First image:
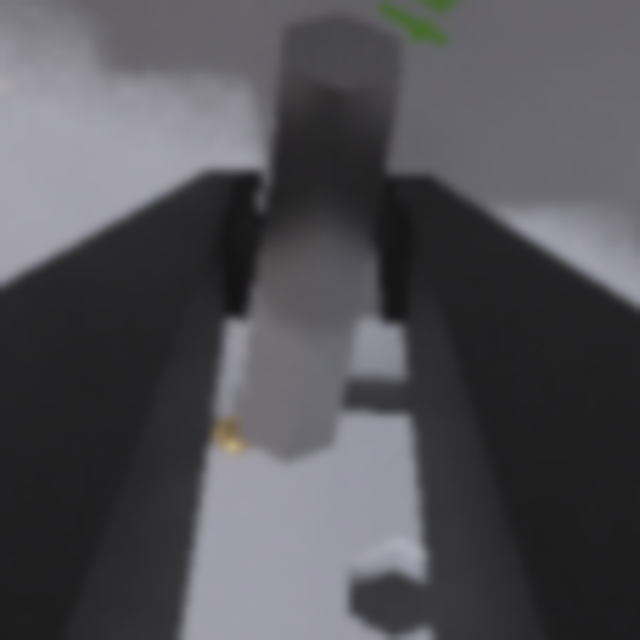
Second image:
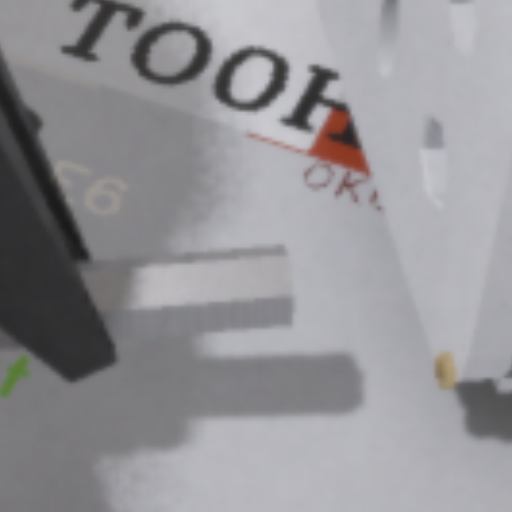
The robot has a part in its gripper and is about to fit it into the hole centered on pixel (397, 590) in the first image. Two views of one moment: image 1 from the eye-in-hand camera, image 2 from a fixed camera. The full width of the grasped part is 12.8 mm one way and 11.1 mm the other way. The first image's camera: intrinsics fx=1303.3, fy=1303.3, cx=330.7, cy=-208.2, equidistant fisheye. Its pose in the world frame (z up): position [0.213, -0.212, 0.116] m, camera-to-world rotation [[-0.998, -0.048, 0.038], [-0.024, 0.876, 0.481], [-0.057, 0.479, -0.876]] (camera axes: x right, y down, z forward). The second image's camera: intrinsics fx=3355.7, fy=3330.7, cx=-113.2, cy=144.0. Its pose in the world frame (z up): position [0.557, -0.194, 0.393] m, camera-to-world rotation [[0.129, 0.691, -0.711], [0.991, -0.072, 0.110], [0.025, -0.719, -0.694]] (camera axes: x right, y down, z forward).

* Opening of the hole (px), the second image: (434, 160)
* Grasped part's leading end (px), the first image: (287, 422)
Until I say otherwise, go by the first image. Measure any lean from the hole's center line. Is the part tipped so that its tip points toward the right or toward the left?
Its tip points toward the left.
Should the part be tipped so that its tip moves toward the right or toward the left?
Its tip should move toward the right.
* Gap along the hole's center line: 24.8 mm
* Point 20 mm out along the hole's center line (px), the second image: (305, 170)
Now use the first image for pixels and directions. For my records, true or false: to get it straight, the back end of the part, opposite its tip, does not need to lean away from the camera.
True
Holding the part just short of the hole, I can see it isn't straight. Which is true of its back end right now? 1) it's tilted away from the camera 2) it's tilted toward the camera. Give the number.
1
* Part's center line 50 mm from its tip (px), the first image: (336, 88)
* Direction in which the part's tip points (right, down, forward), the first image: [-0.11, 0.91, 0.39]
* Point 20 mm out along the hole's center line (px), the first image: (408, 516)
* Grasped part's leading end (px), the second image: (288, 285)
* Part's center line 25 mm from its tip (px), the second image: (122, 299)
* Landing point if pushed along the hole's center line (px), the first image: (287, 521)
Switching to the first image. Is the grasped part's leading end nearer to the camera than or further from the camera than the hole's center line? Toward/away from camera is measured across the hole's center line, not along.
Further
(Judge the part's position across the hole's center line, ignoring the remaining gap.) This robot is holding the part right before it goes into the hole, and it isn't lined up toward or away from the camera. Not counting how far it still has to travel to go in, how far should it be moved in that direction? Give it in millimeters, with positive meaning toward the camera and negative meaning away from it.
+9.5 mm
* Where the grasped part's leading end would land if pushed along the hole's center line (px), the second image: (449, 272)
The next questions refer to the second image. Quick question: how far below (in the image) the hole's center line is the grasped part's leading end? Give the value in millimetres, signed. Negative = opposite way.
17.2
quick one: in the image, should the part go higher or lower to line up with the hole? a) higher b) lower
a
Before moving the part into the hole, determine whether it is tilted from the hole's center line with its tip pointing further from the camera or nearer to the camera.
Nearer
